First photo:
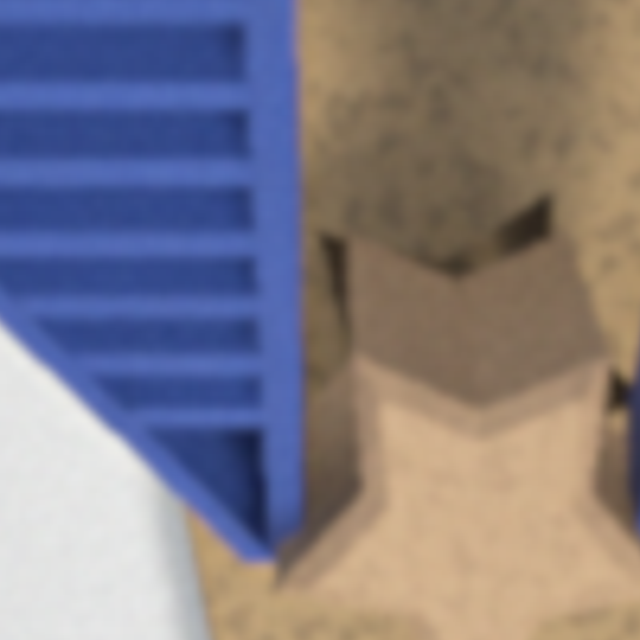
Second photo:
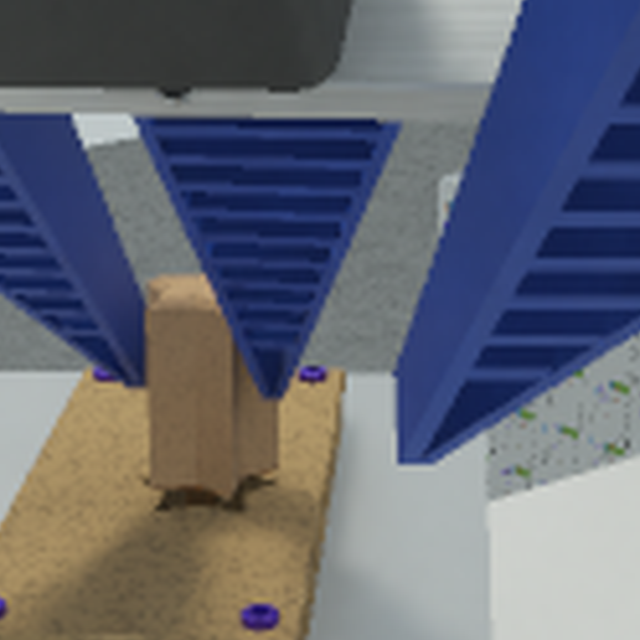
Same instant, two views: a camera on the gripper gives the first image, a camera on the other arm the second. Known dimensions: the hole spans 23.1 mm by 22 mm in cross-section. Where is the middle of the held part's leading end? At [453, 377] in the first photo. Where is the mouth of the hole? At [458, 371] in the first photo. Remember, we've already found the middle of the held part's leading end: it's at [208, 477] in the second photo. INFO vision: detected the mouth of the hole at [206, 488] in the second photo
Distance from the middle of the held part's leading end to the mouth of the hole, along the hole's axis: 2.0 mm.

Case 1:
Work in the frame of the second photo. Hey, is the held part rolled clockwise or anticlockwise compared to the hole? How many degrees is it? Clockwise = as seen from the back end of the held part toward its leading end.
10 deg clockwise

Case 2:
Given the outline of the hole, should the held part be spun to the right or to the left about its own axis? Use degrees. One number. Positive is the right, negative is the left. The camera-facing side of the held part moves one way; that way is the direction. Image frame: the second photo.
10

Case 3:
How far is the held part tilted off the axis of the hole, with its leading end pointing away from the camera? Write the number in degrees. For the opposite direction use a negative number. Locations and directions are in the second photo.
1
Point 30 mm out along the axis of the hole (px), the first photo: [489, 531]
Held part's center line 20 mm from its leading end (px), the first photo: [468, 475]
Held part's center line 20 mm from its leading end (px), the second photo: [206, 353]
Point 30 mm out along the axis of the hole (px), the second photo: [202, 299]
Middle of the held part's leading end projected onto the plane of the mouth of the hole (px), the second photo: [208, 489]
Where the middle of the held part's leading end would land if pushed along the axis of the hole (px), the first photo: [451, 368]
